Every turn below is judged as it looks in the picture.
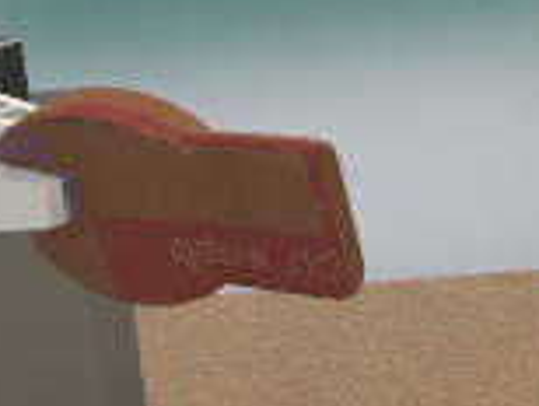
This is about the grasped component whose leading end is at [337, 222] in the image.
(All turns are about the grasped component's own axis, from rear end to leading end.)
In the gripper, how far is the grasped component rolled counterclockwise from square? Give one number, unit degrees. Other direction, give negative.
14
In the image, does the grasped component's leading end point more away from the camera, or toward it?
Toward
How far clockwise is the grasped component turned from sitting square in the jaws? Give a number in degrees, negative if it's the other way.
-14
